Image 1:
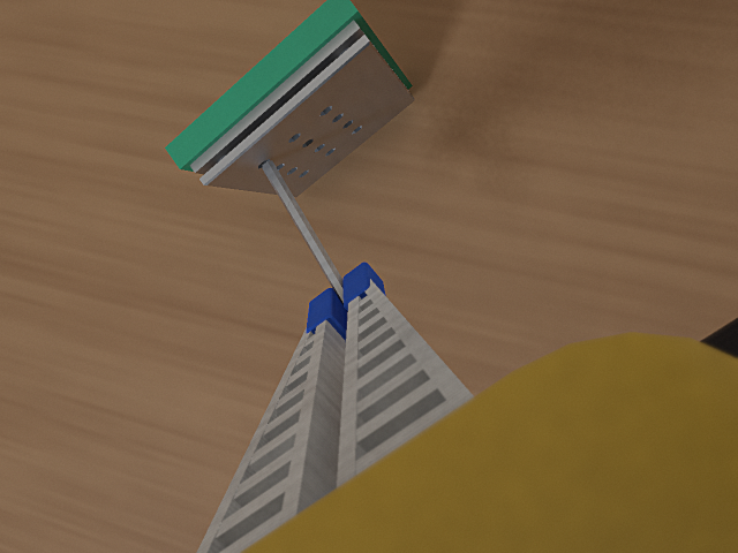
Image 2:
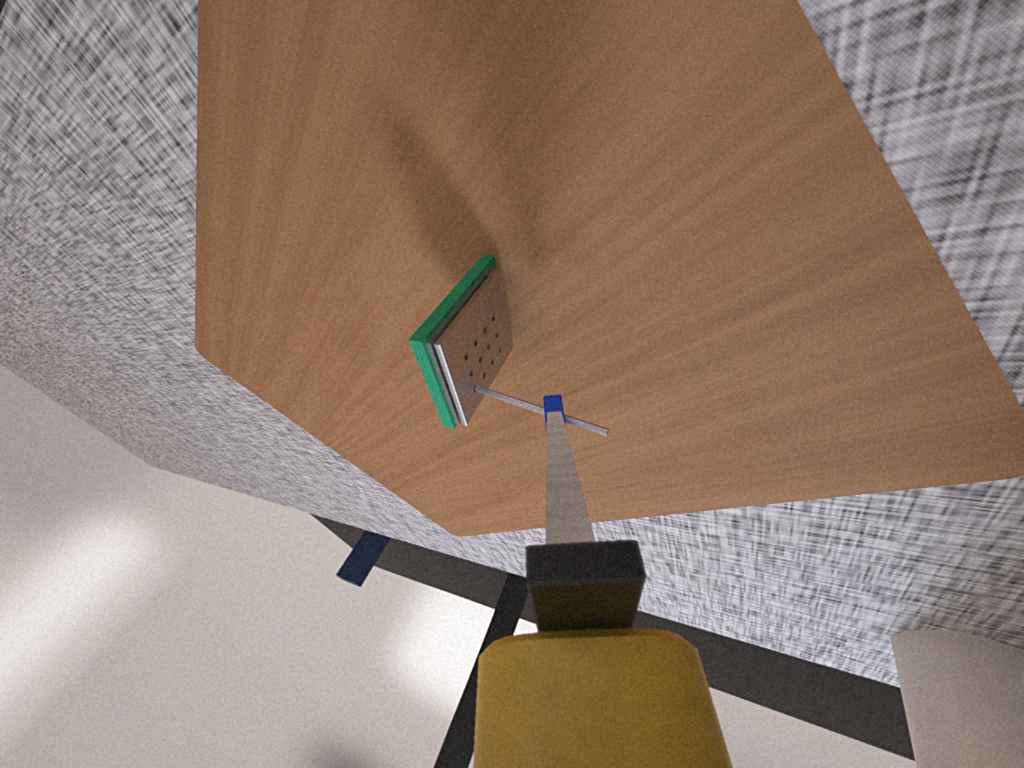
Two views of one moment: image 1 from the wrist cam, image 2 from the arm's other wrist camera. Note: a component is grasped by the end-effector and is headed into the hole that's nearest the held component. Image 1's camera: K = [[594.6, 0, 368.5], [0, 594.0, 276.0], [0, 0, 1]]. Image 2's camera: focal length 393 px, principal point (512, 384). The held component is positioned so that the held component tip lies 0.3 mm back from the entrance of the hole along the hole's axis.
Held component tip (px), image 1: (266, 163)
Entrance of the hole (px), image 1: (263, 164)
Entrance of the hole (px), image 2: (475, 389)
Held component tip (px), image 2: (476, 388)
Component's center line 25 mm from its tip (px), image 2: (527, 405)
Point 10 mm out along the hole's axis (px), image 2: (496, 393)
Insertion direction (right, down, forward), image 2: [-0.92, -0.18, 0.36]
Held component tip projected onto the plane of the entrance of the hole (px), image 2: (475, 388)
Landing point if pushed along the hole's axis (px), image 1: (266, 162)

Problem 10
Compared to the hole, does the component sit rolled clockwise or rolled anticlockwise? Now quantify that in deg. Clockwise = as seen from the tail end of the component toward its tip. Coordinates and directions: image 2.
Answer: Can't tell exactly from this view: somewhere between 31.0° clockwise and 2.0° anticlockwise. I'd look again from closer, or from another side.

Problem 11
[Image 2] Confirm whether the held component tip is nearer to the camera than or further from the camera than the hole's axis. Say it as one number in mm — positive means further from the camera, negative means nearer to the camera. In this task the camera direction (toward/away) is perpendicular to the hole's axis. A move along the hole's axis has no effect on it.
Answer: -0.2

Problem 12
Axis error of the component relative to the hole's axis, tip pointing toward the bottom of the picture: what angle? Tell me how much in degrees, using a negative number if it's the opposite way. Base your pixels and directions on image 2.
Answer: -6.4

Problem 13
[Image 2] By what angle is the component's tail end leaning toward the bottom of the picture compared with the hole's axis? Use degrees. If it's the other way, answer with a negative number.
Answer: +6.4

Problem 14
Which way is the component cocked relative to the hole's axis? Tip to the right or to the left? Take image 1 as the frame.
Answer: Right

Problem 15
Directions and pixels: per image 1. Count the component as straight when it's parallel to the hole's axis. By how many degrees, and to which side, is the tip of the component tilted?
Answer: 4.8° to the right
